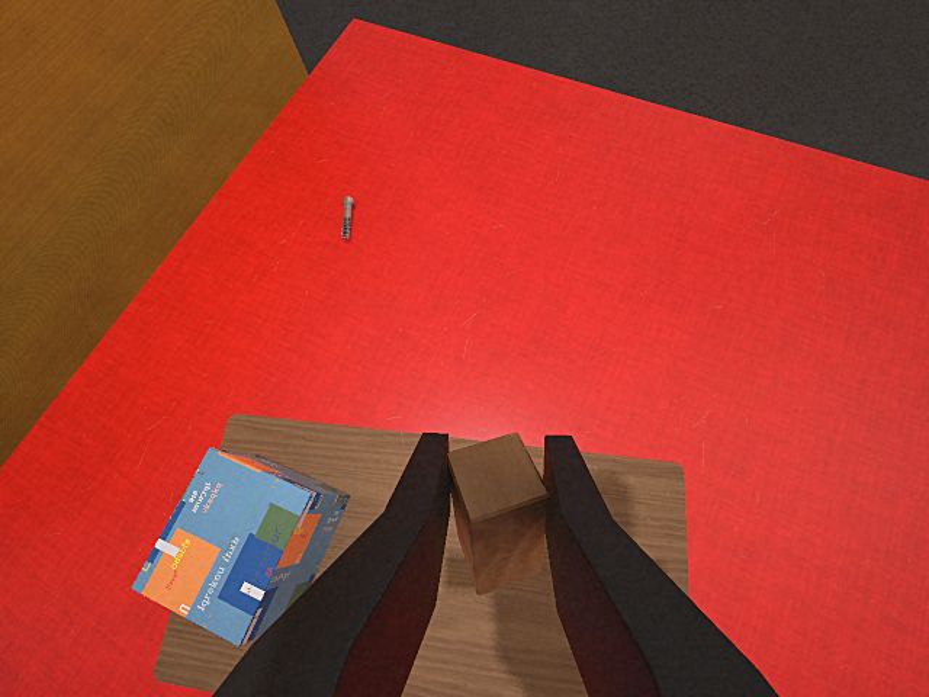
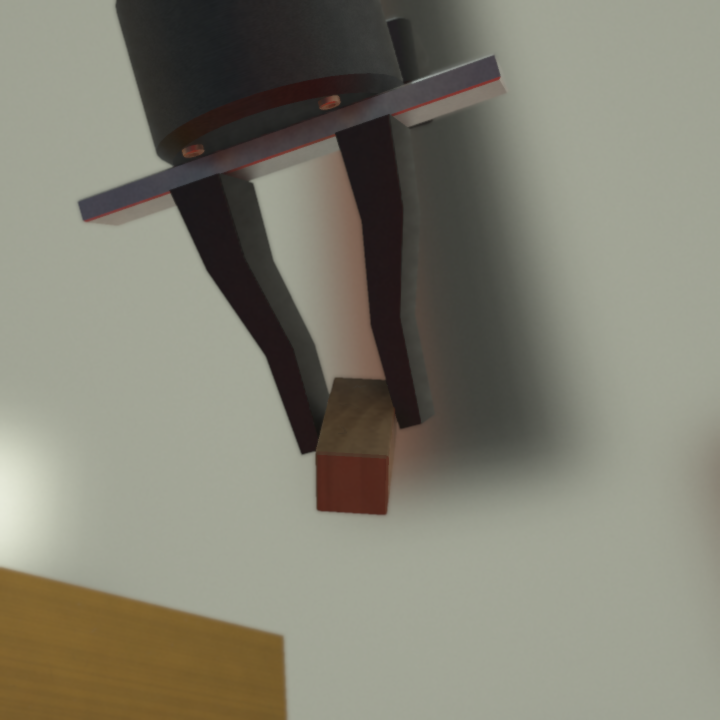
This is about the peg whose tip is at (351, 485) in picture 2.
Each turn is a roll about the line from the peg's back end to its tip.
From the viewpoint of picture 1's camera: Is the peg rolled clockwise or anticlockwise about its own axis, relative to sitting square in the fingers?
anticlockwise
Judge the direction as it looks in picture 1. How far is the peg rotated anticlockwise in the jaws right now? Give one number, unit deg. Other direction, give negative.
21.0
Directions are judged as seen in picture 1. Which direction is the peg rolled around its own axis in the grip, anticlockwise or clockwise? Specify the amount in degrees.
anticlockwise, 21.0 deg
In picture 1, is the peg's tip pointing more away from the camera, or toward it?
away
